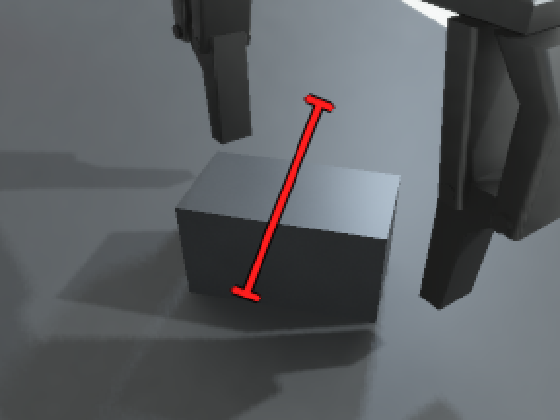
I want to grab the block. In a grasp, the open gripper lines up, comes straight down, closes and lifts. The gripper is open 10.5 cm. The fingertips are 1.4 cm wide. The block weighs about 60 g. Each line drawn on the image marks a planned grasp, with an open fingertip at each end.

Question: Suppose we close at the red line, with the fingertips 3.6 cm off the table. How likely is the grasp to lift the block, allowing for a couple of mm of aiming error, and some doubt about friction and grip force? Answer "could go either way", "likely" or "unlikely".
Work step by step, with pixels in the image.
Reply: Open fingertips: (246, 293) and (319, 103)
Way in: clear.
Between the pads: nothing. They close 0.4 cm short of it.
Answer: unlikely
